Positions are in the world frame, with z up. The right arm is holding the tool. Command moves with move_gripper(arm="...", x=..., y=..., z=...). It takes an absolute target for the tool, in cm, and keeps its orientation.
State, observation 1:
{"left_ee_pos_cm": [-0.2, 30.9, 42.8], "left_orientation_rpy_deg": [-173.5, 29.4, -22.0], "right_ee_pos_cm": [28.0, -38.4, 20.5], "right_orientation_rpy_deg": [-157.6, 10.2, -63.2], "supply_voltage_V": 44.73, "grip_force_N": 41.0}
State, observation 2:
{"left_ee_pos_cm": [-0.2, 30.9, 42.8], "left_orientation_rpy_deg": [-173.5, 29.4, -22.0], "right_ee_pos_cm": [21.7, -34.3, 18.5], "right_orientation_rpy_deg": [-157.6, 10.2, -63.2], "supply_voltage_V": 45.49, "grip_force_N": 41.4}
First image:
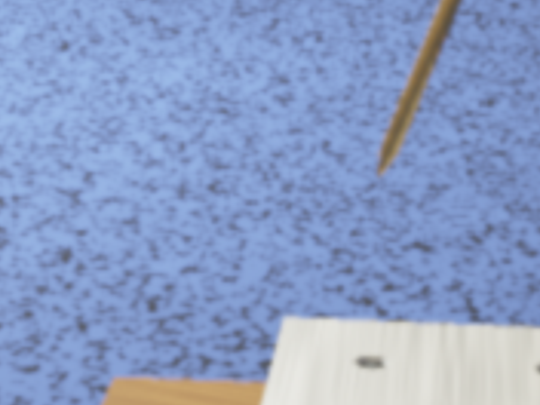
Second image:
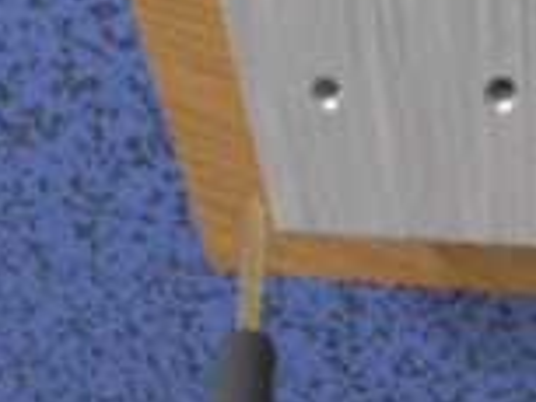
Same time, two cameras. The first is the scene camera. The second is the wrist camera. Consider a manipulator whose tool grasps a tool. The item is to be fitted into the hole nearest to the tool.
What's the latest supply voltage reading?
45.49 V
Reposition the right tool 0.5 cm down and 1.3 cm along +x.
move_gripper(arm="right", x=23.0, y=-34.3, z=18.0)
